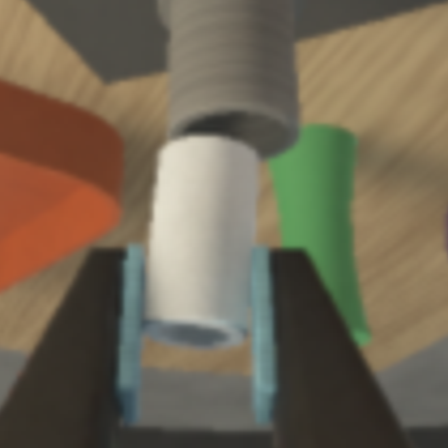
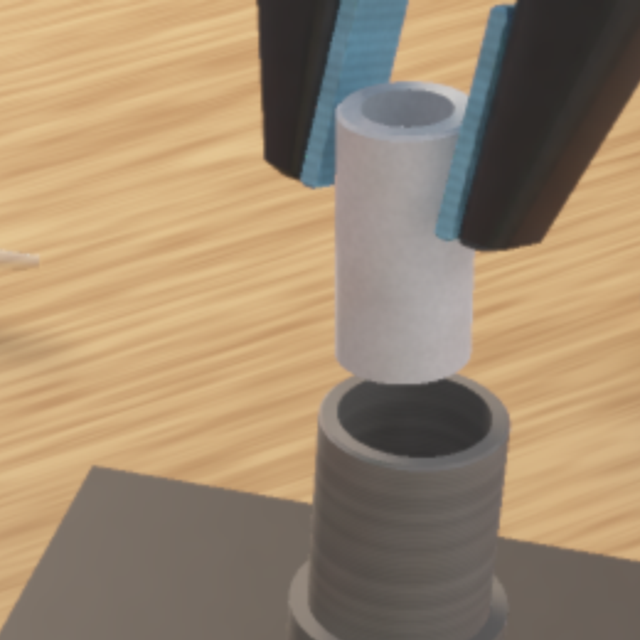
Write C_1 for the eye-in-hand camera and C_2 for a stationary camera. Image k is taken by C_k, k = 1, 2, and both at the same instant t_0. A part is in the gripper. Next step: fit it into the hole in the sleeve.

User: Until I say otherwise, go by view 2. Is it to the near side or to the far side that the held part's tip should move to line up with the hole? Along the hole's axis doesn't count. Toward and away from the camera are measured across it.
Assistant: near side
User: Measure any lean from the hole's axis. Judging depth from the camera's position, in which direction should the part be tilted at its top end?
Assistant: Toward the camera's position
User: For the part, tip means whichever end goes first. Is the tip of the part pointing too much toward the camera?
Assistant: Yes
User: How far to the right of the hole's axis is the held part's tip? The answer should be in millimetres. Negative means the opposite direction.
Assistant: -1.8
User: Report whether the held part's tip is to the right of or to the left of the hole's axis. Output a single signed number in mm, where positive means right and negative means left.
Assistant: -1.8
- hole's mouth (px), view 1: [234, 137]
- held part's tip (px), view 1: [209, 159]
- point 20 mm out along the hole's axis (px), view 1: [236, 258]
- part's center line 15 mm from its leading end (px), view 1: [201, 252]
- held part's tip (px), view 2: [402, 351]
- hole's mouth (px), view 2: [414, 414]
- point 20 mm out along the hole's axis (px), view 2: [429, 248]
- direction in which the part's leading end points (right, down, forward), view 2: [0.04, 0.81, 0.58]
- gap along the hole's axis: 5.1 mm
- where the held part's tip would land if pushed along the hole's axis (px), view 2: [399, 392]
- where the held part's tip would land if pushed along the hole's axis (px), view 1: [209, 130]
